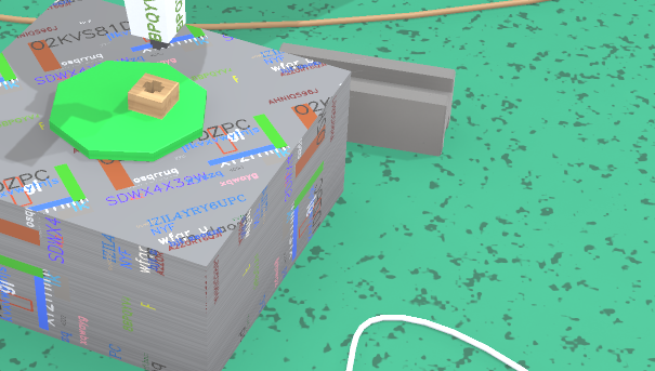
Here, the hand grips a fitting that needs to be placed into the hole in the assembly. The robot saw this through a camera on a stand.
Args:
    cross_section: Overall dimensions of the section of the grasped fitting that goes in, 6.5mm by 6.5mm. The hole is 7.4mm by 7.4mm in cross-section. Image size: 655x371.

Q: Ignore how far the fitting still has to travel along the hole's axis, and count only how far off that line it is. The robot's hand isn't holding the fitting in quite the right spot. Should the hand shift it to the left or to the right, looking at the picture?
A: It should shift it to the left.
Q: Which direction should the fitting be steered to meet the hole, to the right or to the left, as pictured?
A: It should be steered to the left.
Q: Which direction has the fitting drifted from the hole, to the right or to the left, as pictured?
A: It has drifted to the right.
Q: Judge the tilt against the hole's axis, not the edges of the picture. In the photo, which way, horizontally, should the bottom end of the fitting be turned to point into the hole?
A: Left
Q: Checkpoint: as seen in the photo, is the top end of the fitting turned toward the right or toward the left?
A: left
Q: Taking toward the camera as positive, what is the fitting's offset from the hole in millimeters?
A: 1.6 mm
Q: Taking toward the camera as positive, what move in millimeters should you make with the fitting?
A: -1.6 mm
